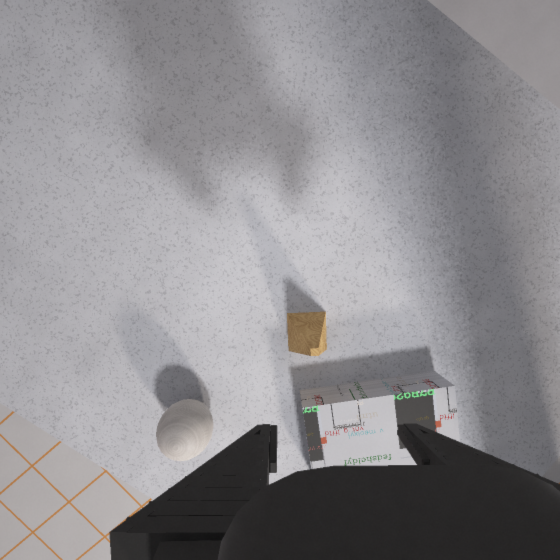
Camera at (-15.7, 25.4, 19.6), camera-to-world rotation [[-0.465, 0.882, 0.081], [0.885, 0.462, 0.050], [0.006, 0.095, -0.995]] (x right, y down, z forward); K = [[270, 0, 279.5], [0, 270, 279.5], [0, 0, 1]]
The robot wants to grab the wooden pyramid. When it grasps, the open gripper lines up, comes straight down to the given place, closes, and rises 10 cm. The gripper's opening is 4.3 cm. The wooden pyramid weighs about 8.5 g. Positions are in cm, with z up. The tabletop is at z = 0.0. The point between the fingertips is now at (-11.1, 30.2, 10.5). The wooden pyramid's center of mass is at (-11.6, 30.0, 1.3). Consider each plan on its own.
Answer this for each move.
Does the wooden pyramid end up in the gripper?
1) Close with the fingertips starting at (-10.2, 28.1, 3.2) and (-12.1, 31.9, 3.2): Yes.
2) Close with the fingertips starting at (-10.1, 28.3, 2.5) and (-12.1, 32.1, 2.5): Yes.
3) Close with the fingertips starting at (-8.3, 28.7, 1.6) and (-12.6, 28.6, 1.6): No.
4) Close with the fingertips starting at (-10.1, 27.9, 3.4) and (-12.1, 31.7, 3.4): Yes.
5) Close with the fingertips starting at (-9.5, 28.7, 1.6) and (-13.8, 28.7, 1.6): No.
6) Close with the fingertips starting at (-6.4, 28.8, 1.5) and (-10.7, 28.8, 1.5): No.
